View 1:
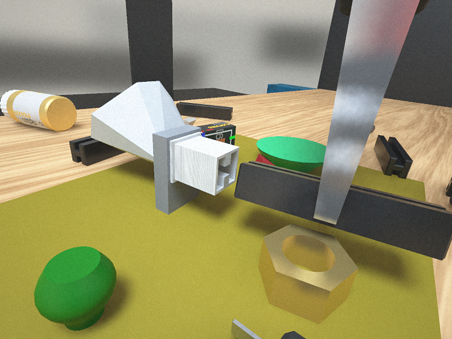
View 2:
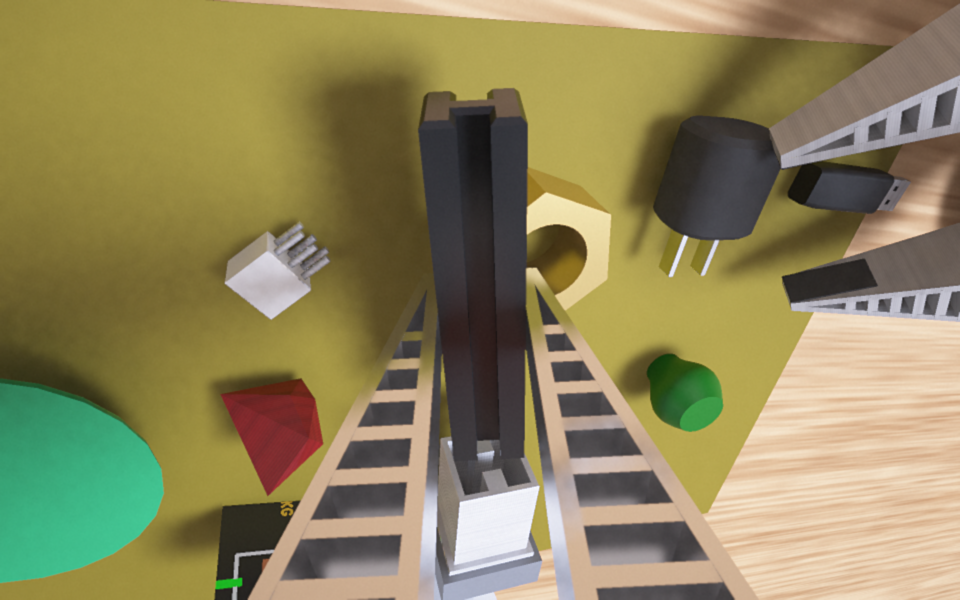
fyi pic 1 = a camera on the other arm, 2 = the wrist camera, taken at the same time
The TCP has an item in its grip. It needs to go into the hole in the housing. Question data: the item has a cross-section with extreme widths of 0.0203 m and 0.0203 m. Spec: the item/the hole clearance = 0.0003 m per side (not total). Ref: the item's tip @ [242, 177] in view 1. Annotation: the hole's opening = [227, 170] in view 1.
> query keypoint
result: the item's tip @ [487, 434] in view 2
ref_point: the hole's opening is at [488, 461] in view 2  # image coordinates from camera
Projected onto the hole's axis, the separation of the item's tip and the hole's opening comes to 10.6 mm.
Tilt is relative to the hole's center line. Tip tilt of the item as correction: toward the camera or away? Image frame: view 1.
As correction, the tip should be tilted 6° away from the camera.
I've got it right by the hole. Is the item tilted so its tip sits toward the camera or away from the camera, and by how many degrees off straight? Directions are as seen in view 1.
Tip toward the camera, 6°
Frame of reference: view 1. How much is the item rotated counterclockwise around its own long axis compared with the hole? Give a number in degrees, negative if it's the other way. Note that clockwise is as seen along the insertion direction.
-15
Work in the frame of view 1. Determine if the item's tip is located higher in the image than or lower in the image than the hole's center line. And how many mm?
1.1 mm lower
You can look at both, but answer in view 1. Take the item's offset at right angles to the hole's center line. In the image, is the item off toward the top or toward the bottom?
Bottom
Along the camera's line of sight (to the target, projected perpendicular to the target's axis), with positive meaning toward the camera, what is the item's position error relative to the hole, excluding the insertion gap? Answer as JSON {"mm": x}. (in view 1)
{"mm": -1.2}
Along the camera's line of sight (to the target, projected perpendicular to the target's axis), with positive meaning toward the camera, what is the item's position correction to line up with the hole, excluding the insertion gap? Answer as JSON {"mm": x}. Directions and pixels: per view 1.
{"mm": 1.2}
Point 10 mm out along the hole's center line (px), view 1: [241, 175]
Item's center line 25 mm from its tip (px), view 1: [283, 188]
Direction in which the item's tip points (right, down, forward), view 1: [-0.90, -0.24, 0.38]
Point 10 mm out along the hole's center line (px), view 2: [491, 439]
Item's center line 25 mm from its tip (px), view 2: [485, 374]
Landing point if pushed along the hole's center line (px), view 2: [485, 457]
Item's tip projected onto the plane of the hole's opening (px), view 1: [227, 172]
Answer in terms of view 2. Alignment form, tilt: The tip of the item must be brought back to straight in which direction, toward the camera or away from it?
The tip must be brought back 3° toward the camera.
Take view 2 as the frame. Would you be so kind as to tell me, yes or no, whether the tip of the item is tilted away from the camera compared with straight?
Yes
